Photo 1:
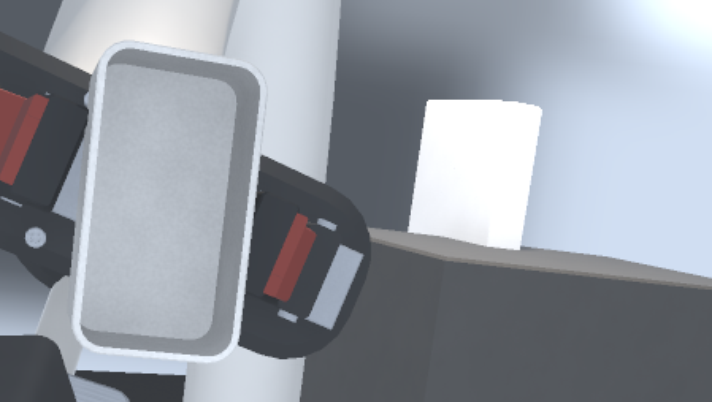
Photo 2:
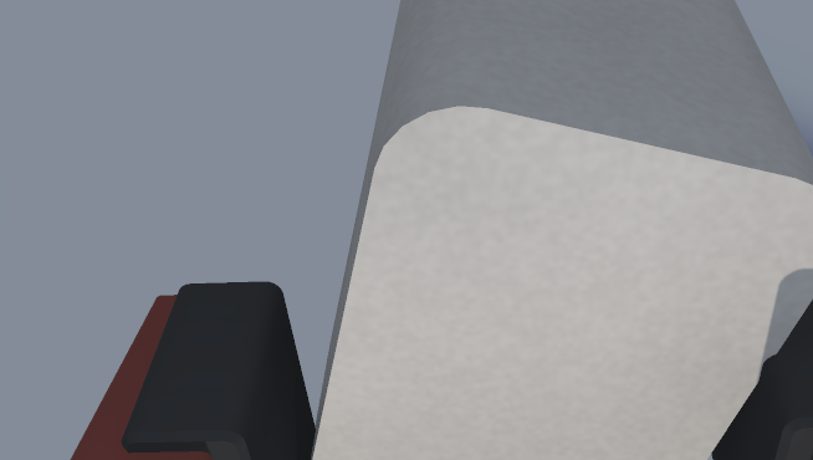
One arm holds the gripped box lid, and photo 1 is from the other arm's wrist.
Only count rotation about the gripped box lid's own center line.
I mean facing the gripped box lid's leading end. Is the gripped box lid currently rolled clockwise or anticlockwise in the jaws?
Anticlockwise

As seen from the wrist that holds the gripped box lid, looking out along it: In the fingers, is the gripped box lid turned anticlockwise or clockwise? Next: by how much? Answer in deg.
Clockwise, 16.7°

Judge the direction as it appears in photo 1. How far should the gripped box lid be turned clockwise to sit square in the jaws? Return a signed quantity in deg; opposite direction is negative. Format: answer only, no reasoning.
16.7
